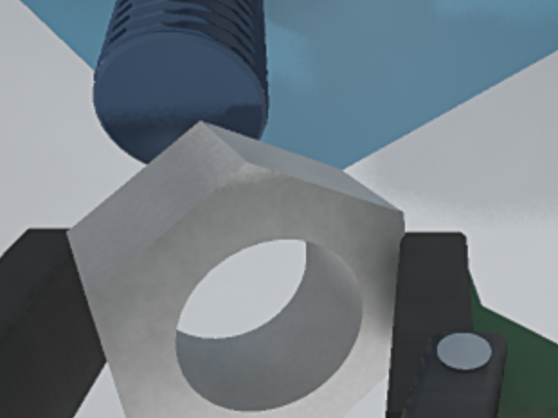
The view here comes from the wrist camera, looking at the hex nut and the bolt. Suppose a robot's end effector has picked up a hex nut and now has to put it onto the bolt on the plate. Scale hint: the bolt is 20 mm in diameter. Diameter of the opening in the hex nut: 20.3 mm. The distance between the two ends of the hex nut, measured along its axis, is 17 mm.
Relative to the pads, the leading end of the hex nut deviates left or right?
Left
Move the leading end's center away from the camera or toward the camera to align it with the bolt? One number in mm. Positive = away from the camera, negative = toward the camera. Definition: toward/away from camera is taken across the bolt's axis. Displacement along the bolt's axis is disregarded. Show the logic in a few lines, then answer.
Leading end at (229, 265), bolt at (182, 111)
Gap along the axis ≈ 10.2 mm
Pushed straight on, it lands at (230, 213)
Its miss has a component of 95.7 px away from the camera
Scale that way ≈ 6.42 px/mm
Offset = 95.7 / 6.42 = 14.9 mm
Answer: -14.9
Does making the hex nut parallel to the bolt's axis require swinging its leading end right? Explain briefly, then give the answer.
Leading end at (229, 265)
10 mm back along its center line: (255, 300)
If it were straight, that would be at (228, 327)
The difference has a component of 24.4 px right
At about 9.13 px/mm, that's 24.4 / 9.13 = 2.7 mm
Its rear end leans asin(2.7 / 10) = 16° that way, so its leading end points left
Answer: Yes
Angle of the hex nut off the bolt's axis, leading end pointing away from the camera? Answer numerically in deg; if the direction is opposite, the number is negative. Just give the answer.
21
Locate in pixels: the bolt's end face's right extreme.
(262, 121)
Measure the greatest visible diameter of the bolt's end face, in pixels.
167
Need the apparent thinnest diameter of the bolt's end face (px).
131
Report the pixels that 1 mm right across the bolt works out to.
9.2
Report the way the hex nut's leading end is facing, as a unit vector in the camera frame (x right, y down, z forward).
[-0.53, -0.39, 0.75]
